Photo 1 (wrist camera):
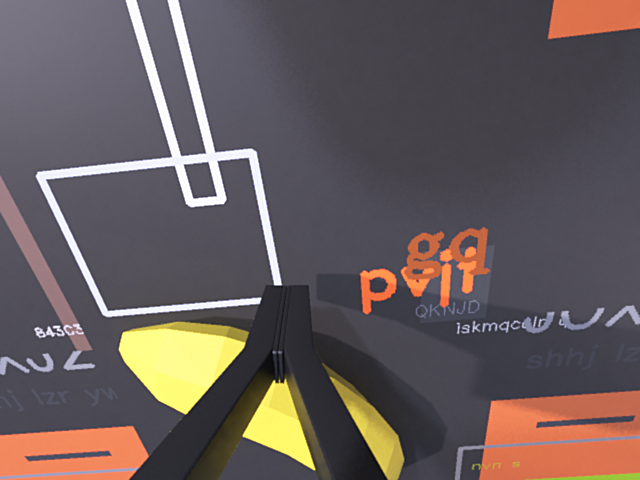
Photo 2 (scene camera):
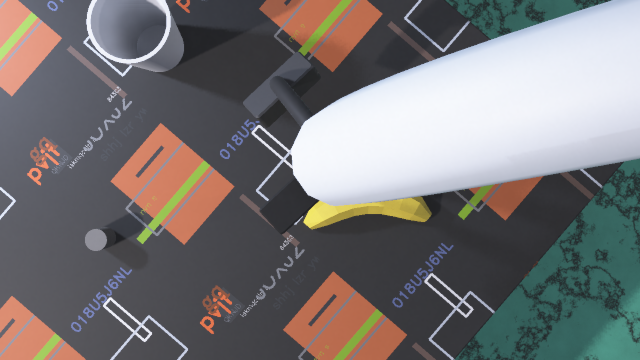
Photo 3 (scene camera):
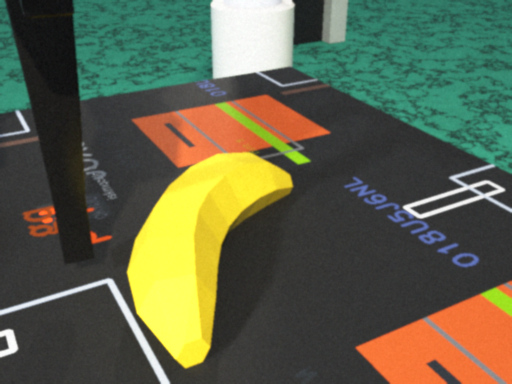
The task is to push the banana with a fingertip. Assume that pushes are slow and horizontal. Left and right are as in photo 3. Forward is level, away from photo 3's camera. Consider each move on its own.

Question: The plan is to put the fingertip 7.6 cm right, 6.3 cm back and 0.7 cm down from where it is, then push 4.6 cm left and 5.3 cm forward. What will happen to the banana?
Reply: It slides, and turns clockwise by about 30° (seen from above).

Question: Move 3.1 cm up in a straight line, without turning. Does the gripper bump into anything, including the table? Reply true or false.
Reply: false
